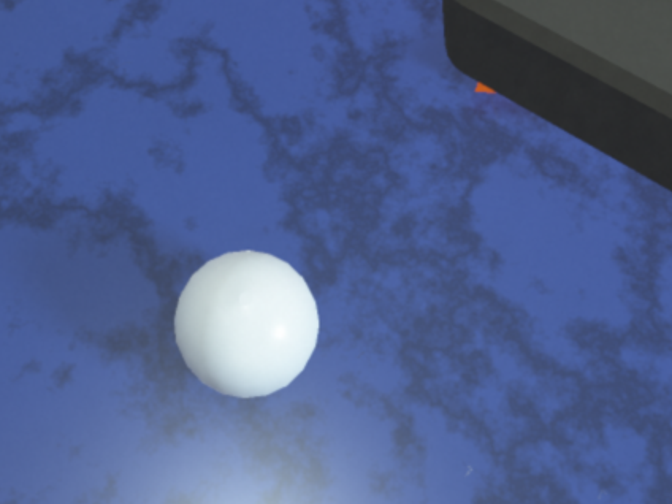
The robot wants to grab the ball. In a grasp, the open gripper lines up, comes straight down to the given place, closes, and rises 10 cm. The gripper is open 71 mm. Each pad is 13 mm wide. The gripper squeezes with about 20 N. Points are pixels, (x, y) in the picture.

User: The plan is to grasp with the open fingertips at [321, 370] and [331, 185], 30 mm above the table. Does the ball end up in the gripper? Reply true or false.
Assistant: false
